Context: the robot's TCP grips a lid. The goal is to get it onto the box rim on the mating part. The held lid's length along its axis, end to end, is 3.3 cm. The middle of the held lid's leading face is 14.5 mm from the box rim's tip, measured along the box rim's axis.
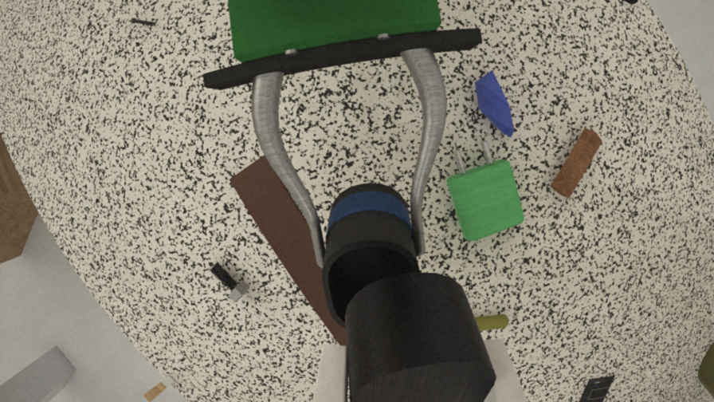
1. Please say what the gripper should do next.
Swing the lid's back end 4 degrees left and 9 degrees to the near side, pivoting on its leading end. Roll it 6 degrees counterclockwise, as seen from its back end. Shift the lid 11.0 mm left and 4.4 mm to the near side. Then slide it straight on.

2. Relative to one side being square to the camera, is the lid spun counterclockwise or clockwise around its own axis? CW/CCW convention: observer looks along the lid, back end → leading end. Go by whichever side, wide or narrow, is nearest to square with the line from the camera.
Clockwise

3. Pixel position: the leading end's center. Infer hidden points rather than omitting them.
(405, 323)

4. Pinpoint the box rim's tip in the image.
(372, 292)

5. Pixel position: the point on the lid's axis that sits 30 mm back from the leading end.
(420, 398)

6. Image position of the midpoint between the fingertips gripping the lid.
(413, 358)

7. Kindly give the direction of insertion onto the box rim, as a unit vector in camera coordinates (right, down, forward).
[0.01, -0.41, 0.91]

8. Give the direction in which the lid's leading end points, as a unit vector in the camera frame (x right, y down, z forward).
[-0.07, -0.53, 0.84]

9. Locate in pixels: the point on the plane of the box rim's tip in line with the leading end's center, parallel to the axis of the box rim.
(401, 298)

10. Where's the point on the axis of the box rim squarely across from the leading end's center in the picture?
(373, 317)
